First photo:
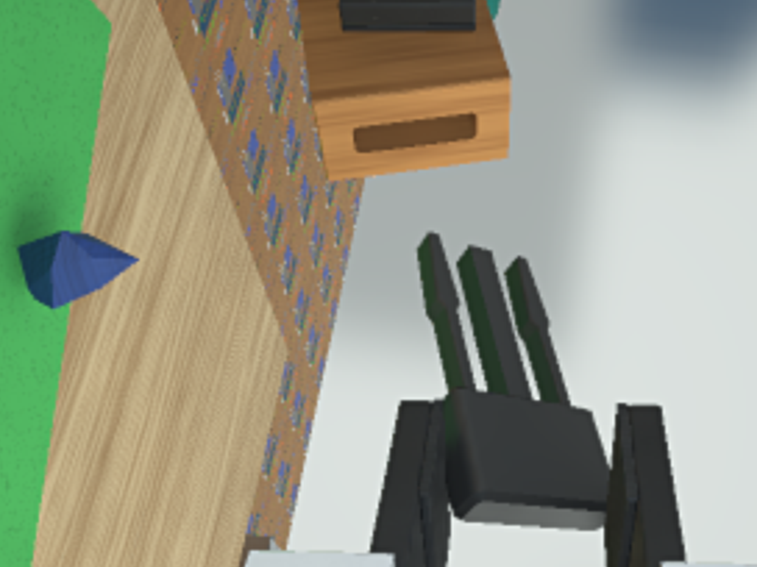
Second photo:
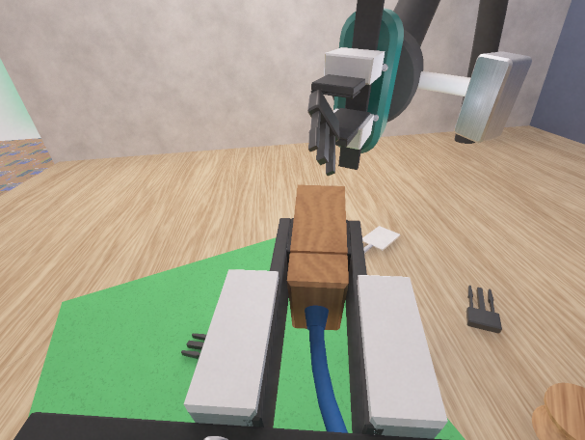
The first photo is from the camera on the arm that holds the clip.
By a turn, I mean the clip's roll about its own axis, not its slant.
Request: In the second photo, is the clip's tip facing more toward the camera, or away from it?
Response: Toward
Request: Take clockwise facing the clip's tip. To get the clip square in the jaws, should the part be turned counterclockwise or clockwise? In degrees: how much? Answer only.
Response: Clockwise, 33°
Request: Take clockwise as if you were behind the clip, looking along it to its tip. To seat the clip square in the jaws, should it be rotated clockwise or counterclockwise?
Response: Counterclockwise
